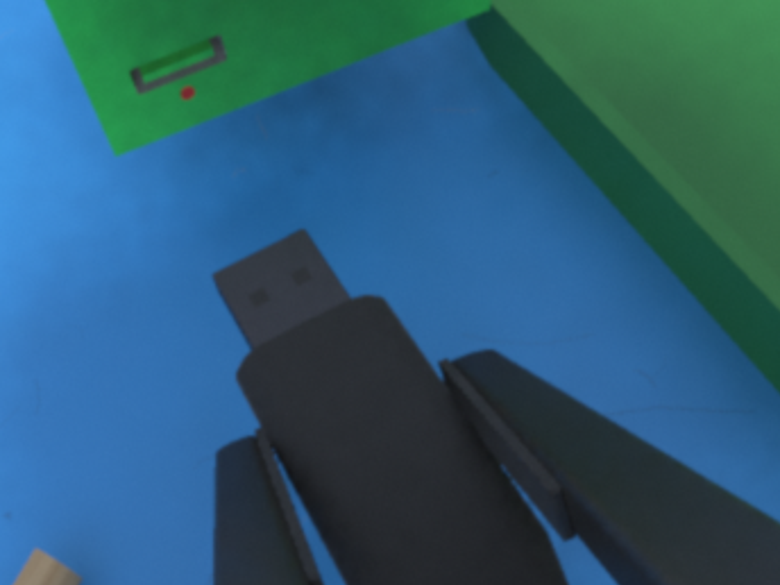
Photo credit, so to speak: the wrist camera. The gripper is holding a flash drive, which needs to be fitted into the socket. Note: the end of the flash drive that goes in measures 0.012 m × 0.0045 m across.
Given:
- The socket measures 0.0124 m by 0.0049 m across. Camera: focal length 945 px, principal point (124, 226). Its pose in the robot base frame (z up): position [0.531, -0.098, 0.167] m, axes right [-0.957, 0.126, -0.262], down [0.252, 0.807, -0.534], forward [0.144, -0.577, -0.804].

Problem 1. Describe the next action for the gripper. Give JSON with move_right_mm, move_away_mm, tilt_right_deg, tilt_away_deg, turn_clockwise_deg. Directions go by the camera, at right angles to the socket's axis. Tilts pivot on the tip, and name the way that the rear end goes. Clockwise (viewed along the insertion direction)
{"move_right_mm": 0.4, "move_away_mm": -7.5, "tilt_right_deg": -7, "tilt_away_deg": 0, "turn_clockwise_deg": 0}
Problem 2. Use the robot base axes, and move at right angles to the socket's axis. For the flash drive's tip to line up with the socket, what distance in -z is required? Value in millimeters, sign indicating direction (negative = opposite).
-8
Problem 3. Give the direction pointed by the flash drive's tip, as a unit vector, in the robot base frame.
[0.25, -0.97, -0.01]
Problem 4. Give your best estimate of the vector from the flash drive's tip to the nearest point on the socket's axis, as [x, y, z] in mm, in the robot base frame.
[0.1, 0.0, 7.5]
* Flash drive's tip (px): (260, 259)
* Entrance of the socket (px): (178, 65)
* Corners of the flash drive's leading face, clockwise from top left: (210, 273), (304, 226), (308, 246), (217, 292)
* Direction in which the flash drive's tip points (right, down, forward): [-0.36, -0.71, 0.60]
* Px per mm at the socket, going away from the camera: 5.5
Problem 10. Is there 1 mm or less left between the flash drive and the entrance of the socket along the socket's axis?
No
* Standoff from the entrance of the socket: 27 mm
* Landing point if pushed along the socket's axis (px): (191, 102)
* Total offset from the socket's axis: 8 mm
